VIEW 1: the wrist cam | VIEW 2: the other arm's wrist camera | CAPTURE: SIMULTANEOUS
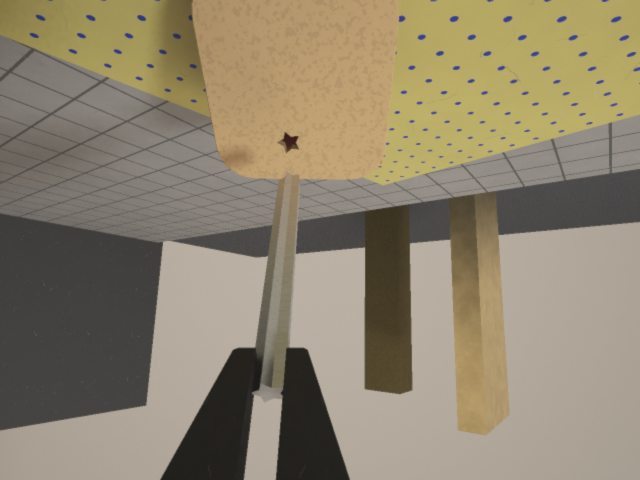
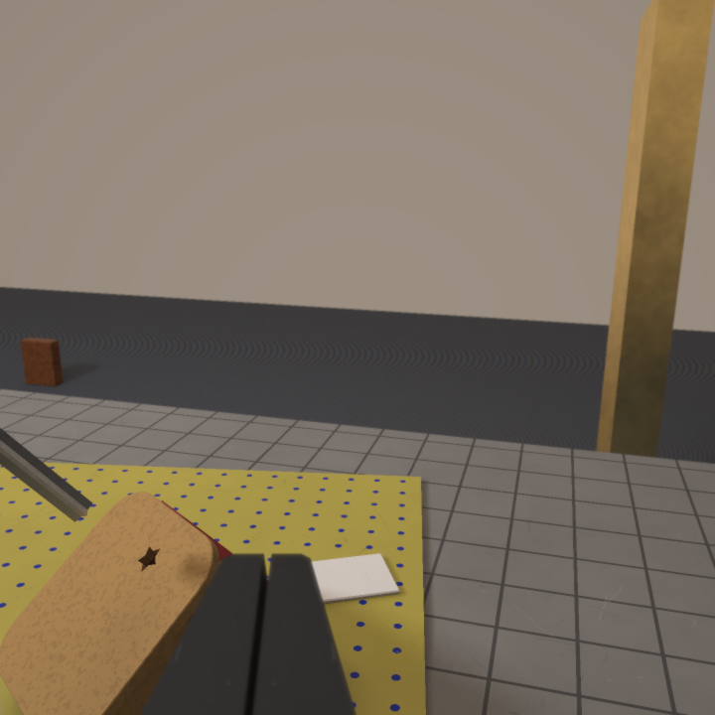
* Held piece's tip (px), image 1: (290, 180)
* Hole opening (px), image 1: (289, 142)
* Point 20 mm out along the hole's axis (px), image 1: (284, 164)
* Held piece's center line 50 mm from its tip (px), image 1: (280, 275)
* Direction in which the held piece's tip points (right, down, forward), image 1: [0.00, -0.66, 0.75]
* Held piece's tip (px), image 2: (82, 511)
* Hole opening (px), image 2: (148, 558)
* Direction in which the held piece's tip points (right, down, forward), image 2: [0.48, 0.67, 0.57]
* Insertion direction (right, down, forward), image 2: [0.47, 0.63, 0.61]
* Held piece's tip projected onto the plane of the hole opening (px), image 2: (143, 555)
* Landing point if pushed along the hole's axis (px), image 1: (297, 141)
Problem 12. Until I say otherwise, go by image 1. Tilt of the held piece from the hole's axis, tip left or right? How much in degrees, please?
Left, 3°
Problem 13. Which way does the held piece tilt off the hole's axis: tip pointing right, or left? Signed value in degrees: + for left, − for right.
3
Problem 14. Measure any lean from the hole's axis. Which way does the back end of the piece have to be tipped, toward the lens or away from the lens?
Toward the lens
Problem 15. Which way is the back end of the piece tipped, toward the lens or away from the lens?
Away from the lens
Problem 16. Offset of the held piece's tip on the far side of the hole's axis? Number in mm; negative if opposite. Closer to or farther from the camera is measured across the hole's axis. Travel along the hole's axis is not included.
-1.3
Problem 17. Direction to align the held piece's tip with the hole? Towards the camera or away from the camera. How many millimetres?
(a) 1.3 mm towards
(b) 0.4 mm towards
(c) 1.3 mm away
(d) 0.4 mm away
c
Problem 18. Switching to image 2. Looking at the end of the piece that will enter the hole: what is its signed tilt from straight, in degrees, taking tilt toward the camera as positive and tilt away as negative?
2°
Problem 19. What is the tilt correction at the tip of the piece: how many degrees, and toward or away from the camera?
2° away from the camera
